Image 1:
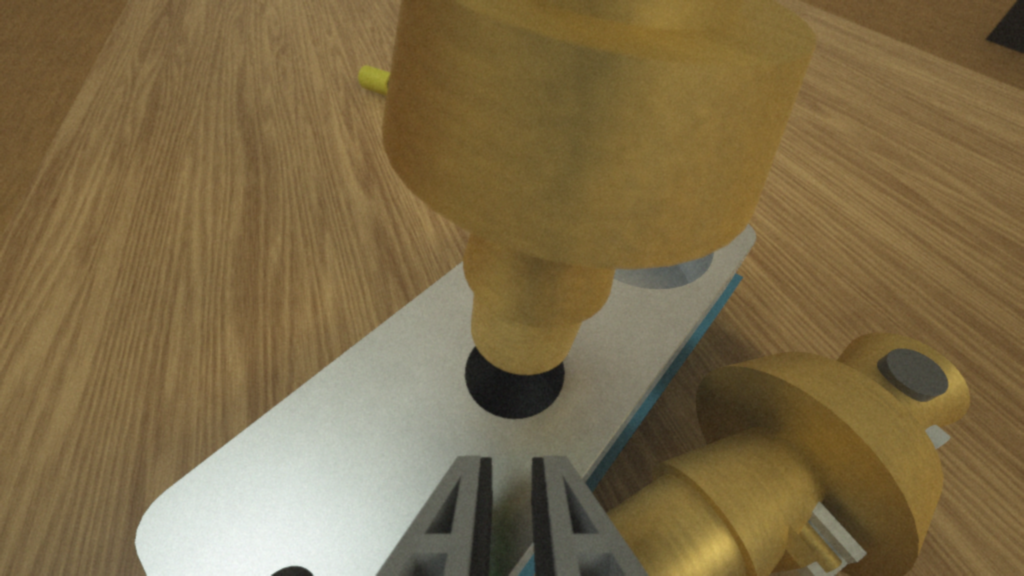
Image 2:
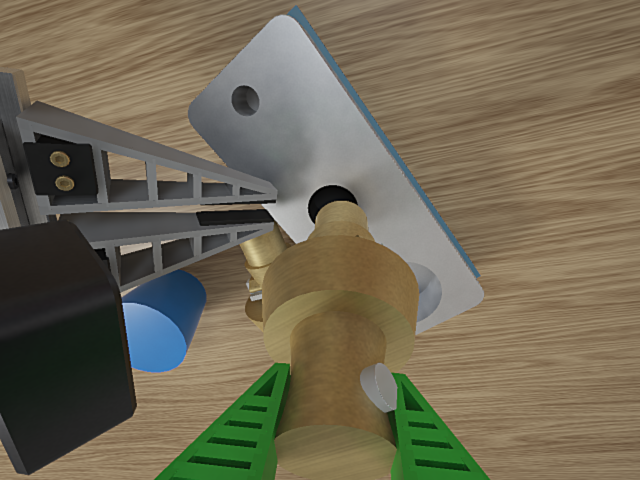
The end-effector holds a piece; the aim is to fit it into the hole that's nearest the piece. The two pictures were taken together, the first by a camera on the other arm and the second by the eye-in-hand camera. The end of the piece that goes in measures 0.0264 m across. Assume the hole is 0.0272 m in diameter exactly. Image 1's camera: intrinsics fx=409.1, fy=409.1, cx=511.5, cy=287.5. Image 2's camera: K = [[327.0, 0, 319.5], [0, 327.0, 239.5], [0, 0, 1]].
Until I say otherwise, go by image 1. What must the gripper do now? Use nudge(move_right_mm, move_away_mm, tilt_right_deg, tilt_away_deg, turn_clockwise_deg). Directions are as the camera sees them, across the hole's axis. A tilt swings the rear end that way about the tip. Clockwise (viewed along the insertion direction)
nudge(-1.8, -5.4, -8, -2, 0)
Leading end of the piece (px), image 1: (521, 331)
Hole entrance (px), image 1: (514, 370)
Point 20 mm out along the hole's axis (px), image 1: (514, 330)
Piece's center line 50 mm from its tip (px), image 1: (565, 161)
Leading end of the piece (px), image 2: (341, 222)
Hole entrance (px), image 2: (332, 209)
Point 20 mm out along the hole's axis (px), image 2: (330, 224)
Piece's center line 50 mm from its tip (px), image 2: (339, 291)
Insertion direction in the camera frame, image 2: [0.09, -0.44, 0.89]
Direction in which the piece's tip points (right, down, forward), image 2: [0.07, -0.57, 0.82]
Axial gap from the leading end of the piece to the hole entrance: 11 mm
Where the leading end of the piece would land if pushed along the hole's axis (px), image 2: (342, 214)
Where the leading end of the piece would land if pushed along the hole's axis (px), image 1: (521, 352)
